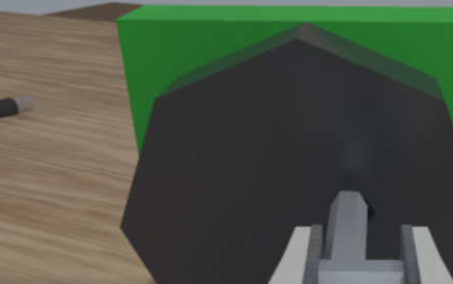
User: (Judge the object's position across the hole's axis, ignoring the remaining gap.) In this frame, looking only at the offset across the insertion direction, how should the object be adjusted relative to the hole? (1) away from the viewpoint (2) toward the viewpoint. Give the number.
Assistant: 1
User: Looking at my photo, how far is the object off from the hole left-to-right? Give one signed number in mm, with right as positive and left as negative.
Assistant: -2 mm
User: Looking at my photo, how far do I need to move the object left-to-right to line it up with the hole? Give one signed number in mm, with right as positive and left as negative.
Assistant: +2 mm
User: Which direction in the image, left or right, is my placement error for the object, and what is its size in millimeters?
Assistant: Left, 2 mm
